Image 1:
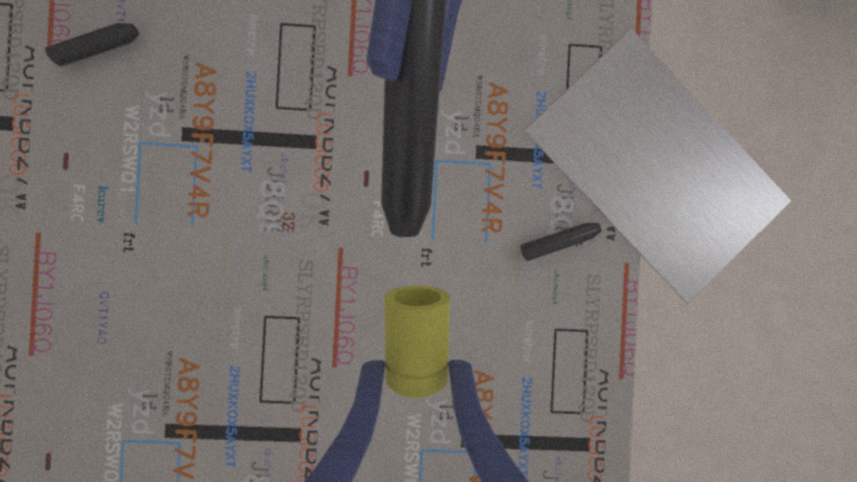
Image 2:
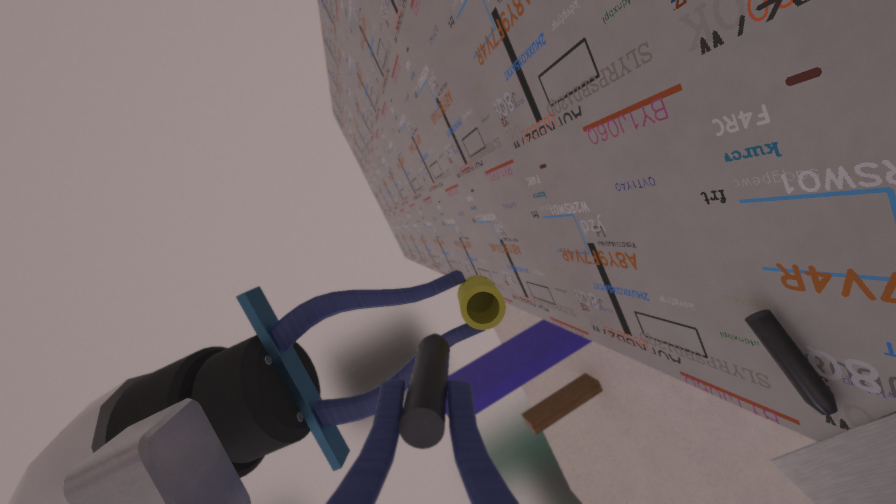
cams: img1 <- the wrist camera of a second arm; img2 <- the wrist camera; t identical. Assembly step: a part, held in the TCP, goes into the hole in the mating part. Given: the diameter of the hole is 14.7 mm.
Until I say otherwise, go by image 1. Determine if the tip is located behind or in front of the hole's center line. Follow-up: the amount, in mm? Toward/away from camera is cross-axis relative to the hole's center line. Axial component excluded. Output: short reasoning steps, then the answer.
Image 1: tip at [404, 232], hole at [417, 296]
Image 2: tip at [435, 341], hole at [483, 307]
Let g be the gap along the axis, d the offset away from image 1's camera, and s the offset to the right in image 1
s ≈ -3.4 mm
In image 1 it looks 14.8 mm out along the axis: 0.93 g + 0.37 d + 0.01 s = 14.8
In image 2 it looks -22.0 mm across the axis (right is positive): 1.0 d + 0.06 s = -22.0
Solving: g = 24.6 mm, d = -21.8 mm
So: 21.8 mm in front
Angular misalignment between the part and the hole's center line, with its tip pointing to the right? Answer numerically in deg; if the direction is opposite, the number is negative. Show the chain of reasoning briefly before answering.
Tip at [404, 232]
30 mm back along its center line: [411, 96]
If it were straight, that would be at [404, 97]
The difference has a component of 7.4 px to the right
At about 4.68 px/mm, that's 7.4 / 4.68 = 1.6 mm
Its tail end leans asin(1.6 / 30) = 3° that way, so its tip points to the left
So: -3
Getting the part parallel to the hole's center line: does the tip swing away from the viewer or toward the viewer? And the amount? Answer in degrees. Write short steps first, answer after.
If it were straight, the part would be seen about 78° from end-on
It's seen about 73° from end-on
Its tail end leans 78 - 73 = 5° toward the viewer, so its tip points away from the viewer
So: 5° toward
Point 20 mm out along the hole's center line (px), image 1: [417, 233]
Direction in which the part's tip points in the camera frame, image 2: [0.03, -0.19, 0.98]
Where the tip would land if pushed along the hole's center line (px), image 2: [435, 323]
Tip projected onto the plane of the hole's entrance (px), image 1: [404, 329]
